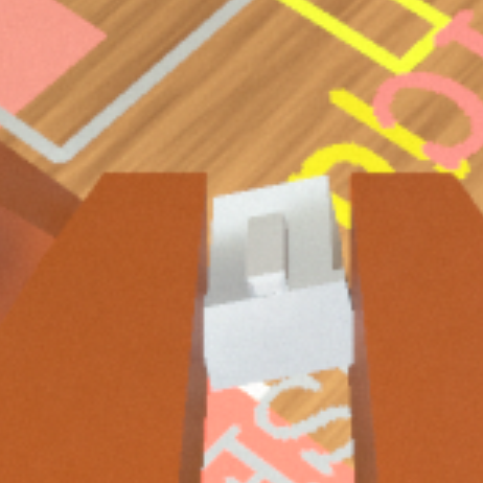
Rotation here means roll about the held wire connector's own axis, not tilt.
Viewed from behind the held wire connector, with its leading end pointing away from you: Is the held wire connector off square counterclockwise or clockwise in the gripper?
Counterclockwise
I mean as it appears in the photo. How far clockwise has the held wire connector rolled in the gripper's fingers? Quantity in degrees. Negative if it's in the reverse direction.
-11.9
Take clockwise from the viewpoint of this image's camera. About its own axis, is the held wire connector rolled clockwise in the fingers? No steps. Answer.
No
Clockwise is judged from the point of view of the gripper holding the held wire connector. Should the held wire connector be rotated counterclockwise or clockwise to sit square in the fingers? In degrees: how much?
Clockwise, 11.9°
